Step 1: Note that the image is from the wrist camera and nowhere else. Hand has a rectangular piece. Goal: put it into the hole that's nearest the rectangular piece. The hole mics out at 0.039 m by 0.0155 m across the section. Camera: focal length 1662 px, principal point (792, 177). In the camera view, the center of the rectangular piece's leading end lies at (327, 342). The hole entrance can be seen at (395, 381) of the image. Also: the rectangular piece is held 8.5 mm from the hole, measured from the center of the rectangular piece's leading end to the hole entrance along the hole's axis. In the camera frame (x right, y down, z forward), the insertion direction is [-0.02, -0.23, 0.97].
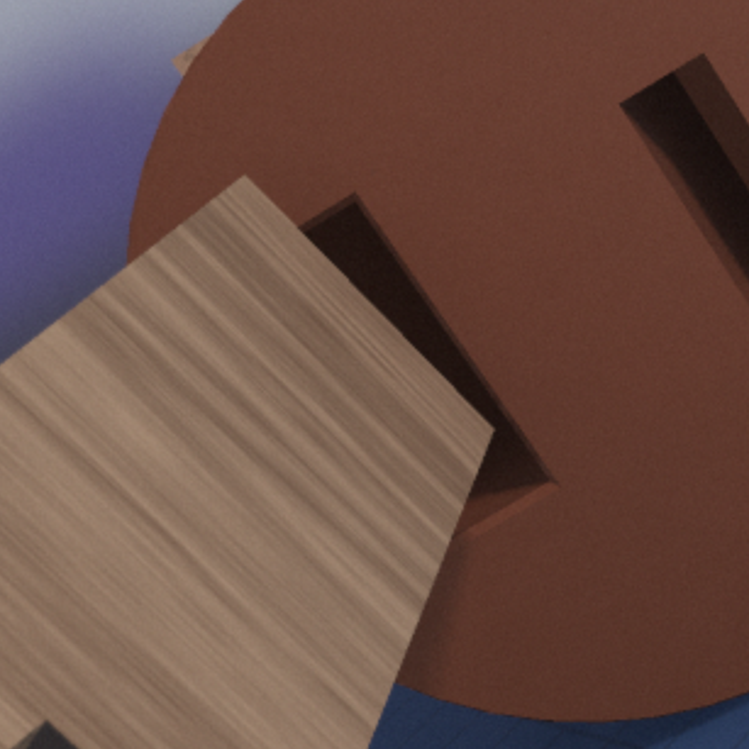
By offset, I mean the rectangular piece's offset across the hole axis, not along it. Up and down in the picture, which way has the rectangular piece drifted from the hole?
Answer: Up
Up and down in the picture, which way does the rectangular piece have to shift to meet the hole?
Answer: Down
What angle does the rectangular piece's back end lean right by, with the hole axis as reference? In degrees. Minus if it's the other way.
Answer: 0.0
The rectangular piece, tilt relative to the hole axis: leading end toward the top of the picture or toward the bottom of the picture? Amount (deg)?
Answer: 0.0°
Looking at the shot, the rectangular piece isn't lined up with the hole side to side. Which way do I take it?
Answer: Right
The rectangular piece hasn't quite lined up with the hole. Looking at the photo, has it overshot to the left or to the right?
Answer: It has overshot to the left.
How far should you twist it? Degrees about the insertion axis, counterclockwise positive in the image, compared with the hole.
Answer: -9.5
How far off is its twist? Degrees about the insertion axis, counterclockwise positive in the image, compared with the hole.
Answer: +9.5
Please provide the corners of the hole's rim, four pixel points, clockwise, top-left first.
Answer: (236, 275), (353, 203), (549, 484), (436, 550)
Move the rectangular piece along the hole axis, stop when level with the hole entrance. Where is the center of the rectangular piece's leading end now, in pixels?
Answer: (346, 316)
